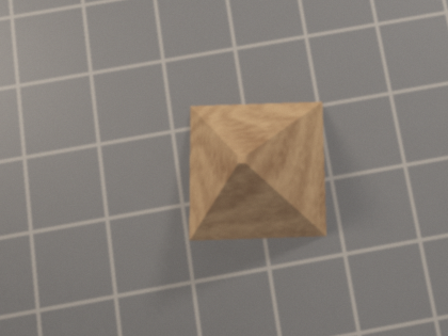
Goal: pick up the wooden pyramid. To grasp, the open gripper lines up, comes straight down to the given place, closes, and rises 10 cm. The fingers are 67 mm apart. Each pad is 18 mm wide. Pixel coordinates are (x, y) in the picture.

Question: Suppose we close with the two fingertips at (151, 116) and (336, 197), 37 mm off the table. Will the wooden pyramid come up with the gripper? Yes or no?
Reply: No
